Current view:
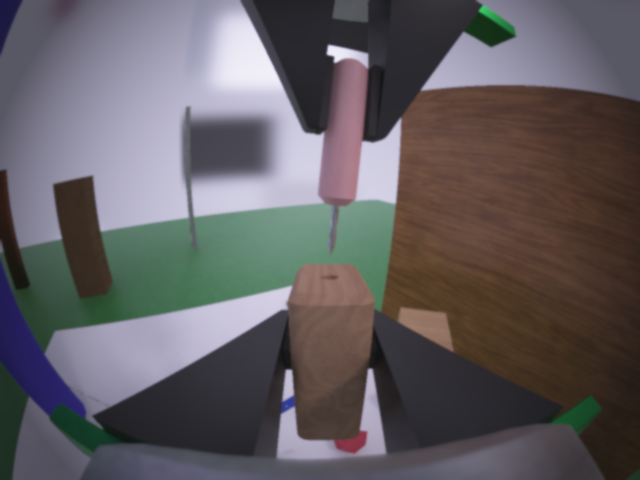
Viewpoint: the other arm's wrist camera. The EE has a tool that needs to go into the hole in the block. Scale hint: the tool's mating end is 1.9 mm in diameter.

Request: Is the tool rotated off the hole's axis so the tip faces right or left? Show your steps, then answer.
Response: Tip at x=330, y=255
50 mm back along its center line: x=349, y=68
If it were straight, that would be at x=329, y=74
The difference has a component of 19.3 px right
At about 3.75 px/mm, that's 19.3 / 3.75 = 5.1 mm
Its back end leans asin(5.1 / 50) = 6° that way, so its tip points left
=> Left

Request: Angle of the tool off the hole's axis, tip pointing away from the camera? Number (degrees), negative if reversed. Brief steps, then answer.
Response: If it were straight, the tool would be seen about 78° from end-on
It's seen about 73° from end-on
Its back end leans 78 - 73 = 5° closer to the camera, so its tip points farther from the camera
=> 5

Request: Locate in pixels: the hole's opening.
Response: x=329, y=276

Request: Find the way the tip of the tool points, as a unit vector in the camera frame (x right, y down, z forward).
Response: [-0.10, 0.97, 0.24]

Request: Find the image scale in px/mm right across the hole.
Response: 3.6

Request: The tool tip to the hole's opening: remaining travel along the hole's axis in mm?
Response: 6.3 mm

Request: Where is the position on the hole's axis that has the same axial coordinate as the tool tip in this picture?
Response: x=329, y=253

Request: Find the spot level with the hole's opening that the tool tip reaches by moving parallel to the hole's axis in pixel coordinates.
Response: x=330, y=278
